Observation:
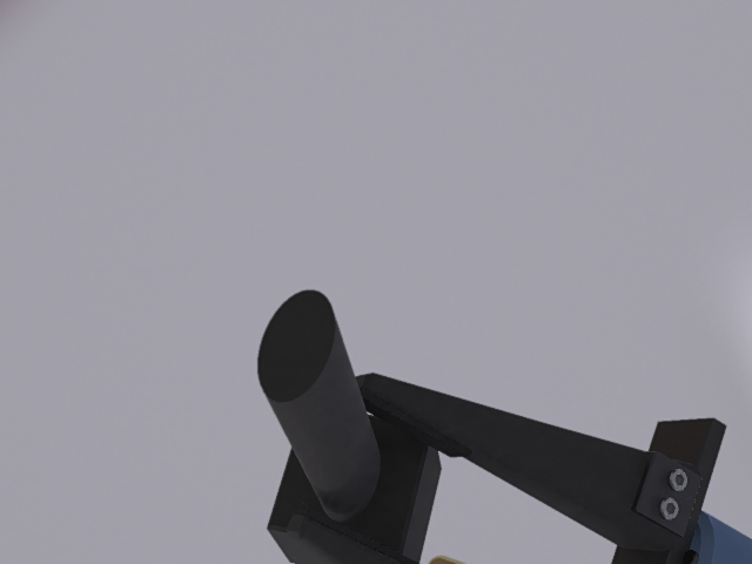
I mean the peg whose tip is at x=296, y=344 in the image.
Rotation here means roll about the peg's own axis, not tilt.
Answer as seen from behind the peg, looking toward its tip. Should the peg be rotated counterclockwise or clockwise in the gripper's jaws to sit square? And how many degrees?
9 degrees counterclockwise
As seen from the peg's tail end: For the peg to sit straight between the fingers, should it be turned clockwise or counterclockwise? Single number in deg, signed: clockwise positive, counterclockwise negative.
-9
